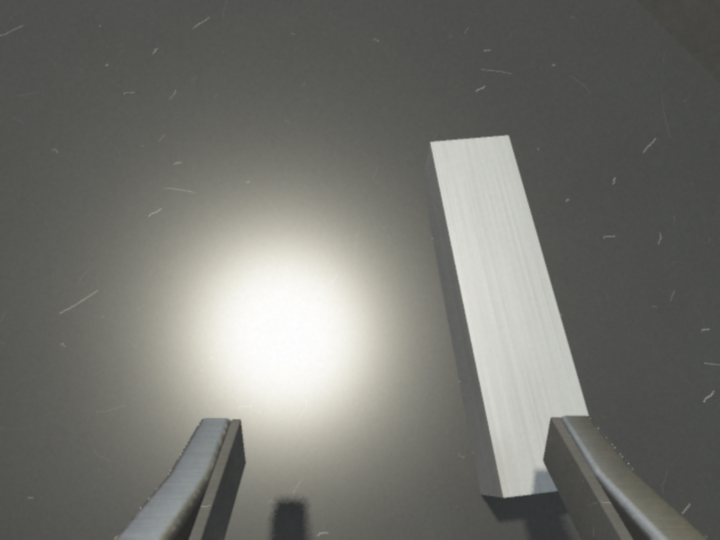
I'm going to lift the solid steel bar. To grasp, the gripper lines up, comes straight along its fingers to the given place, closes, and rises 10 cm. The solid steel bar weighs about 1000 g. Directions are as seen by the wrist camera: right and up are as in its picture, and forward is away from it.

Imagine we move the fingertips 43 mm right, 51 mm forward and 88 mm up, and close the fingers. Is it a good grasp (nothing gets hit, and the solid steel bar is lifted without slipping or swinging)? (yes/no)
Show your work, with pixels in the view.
Open fingertips: (398, 147) and (610, 146)
Their height above the table: 50 mm
Way in: clear.
Between the pads: nothing. They close 22 mm to the side of it.
Answer: no

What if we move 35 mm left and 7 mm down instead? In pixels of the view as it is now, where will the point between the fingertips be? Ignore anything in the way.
(259, 465)
